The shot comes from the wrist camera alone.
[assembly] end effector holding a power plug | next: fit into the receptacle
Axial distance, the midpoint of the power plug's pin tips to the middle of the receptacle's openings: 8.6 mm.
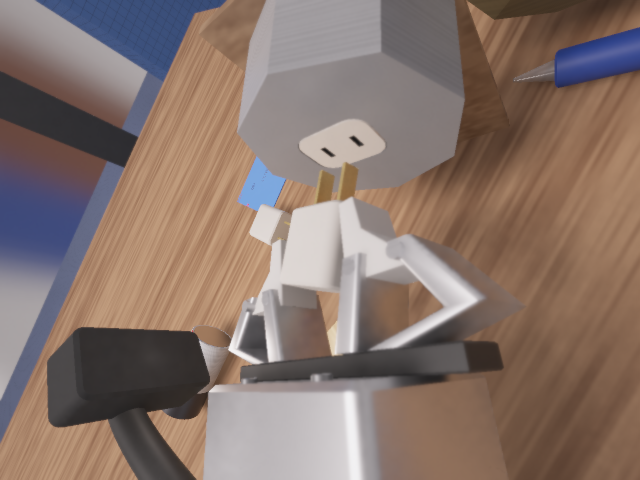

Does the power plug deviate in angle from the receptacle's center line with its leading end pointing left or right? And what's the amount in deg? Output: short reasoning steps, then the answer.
Leading end at (338, 169)
30 mm back along its center line: (325, 249)
If it were straight, that would be at (336, 248)
The difference has a component of 11.1 px left
At about 2.93 px/mm, that's 11.1 / 2.93 = 3.8 mm
Its back end leans asin(3.8 / 30) = 7° that way, so its leading end points right
Final answer: Right, 7°
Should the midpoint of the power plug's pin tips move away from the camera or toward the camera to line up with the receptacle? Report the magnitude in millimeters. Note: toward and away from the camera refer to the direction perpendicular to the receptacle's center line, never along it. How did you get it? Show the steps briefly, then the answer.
Leading end at (338, 169), receptacle at (342, 147)
Gap along the axis ≈ 8.6 mm
Pushed straight in, it lands at (339, 148)
Its miss has a component of 1.5 px away from the camera
Scale that way ≈ 1.55 px/mm
Offset = 1.5 / 1.55 = 1.0 mm
Final answer: Toward, 1.0 mm
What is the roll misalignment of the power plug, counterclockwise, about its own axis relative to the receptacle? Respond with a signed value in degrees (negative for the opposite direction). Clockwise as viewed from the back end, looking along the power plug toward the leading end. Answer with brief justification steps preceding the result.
Across its leading end, its midline runs from (332, 165) to (345, 172)
Matched to the receptacle, that would run from (333, 165) to (343, 172)
So it's rolled about 12° counterclockwise
Final answer: 12
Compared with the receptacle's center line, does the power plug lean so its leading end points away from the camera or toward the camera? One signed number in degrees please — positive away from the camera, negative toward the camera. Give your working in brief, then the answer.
Leading end at (338, 169)
30 mm back along its center line: (325, 249)
If it were straight, that would be at (336, 248)
The difference has a component of 2.4 px away from the camera
At about 0.81 px/mm, that's 2.4 / 0.81 = 3.0 mm
Its back end leans asin(3.0 / 30) = 6° that way, so its leading end points toward the camera
Final answer: -6
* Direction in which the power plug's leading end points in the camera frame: [0.17, -0.97, 0.19]
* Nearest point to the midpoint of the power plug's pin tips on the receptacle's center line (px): (341, 167)
